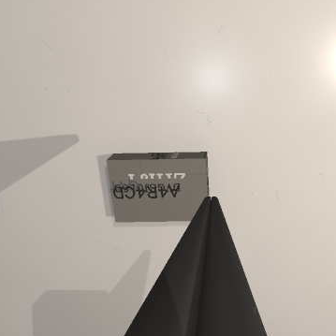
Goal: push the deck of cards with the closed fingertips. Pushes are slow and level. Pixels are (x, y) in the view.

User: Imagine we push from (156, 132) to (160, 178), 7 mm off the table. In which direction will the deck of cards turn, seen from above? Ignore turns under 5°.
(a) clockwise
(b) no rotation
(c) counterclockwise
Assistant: b
